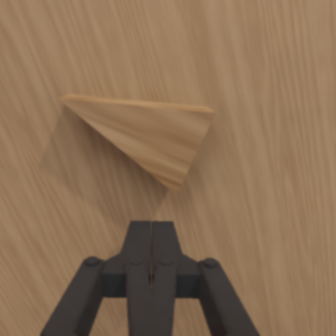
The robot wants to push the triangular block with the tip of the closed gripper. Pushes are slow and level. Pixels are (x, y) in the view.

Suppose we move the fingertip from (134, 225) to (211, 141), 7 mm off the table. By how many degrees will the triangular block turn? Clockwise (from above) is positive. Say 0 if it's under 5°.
-52
